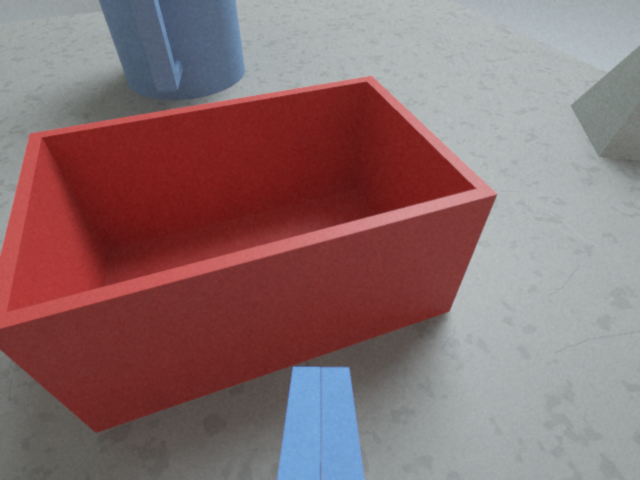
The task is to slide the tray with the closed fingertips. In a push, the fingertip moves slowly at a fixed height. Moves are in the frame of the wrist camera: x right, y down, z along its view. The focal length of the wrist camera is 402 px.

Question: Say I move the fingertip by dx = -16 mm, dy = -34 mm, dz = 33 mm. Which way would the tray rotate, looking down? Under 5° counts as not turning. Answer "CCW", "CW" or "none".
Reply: none

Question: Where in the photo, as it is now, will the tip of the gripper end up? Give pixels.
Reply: (266, 243)

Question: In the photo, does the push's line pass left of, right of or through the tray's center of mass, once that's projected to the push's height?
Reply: Through it
